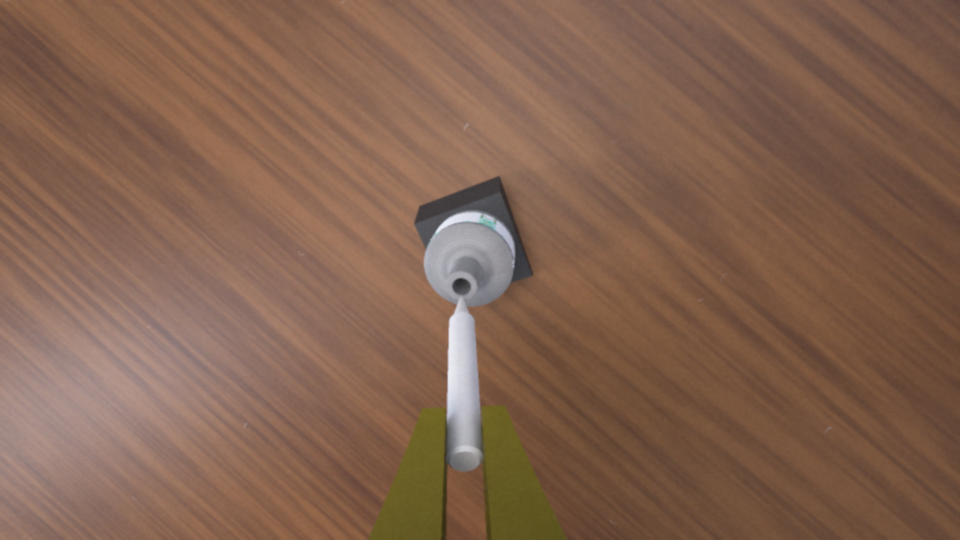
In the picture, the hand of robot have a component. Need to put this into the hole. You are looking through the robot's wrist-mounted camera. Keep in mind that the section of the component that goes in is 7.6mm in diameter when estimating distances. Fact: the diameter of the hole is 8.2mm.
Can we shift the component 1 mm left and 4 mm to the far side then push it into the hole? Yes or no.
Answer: No. That move goes the wrong way. Tilt the component's tail end 10 deg left, pivoting on its tip. Shift the component 1 mm left and 4 mm to the near side. Then push it straight in.
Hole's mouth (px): (461,286)
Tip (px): (461,298)
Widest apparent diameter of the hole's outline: 19 px
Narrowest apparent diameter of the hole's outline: 17 px
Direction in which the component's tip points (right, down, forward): [-0.05, -0.47, 0.88]
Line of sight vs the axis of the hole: 27 deg
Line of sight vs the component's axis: 32 deg
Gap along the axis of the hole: 2 mm
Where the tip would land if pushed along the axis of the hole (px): (462,296)
